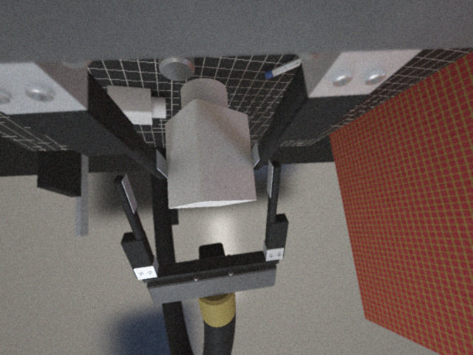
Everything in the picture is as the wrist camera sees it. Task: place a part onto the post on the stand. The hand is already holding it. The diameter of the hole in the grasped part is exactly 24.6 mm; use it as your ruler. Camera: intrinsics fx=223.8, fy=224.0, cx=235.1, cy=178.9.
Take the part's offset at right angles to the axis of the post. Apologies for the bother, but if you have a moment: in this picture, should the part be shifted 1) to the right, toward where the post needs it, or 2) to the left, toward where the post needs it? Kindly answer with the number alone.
2
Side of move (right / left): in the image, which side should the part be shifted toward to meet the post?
Left
